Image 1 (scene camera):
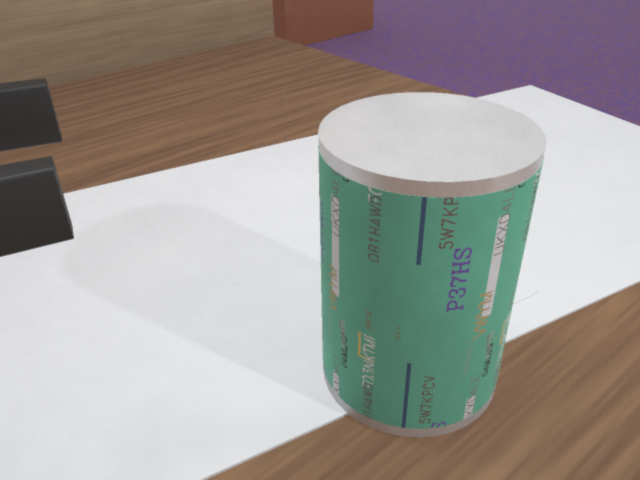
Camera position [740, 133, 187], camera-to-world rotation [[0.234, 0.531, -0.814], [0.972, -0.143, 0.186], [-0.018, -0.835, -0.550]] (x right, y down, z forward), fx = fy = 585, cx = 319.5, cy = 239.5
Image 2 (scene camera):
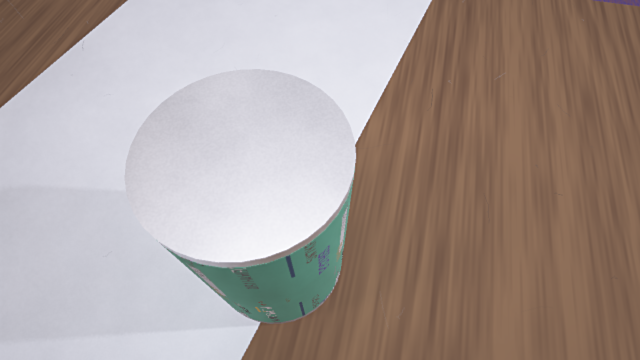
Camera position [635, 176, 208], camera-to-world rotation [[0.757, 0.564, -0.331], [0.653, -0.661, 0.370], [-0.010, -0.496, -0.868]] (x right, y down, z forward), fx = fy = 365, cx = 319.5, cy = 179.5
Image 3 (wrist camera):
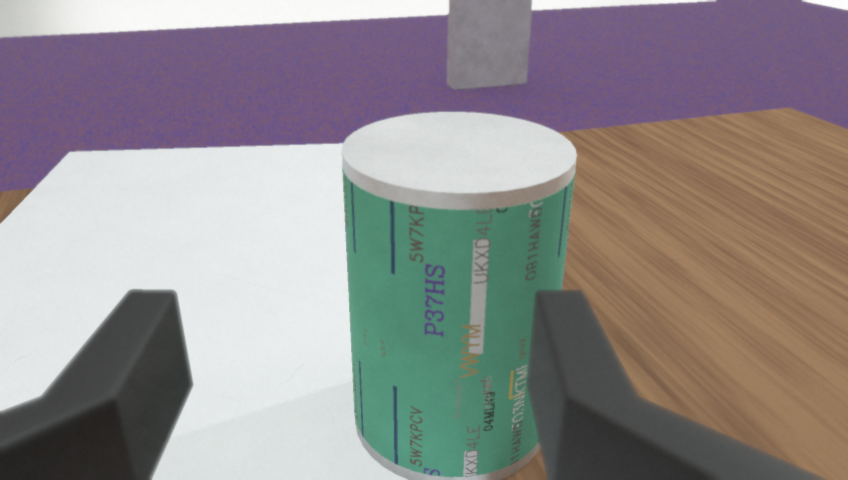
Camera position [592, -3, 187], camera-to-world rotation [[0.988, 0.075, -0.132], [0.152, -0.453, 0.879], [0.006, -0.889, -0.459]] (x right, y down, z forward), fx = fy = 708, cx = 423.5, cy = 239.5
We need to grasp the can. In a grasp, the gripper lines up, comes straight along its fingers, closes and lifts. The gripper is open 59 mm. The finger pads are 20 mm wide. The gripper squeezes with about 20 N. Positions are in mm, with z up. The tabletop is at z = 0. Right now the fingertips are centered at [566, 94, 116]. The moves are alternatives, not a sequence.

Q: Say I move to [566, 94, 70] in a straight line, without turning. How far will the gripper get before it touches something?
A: All the way

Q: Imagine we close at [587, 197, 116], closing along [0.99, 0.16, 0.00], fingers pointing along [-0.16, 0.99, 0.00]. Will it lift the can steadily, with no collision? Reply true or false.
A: false
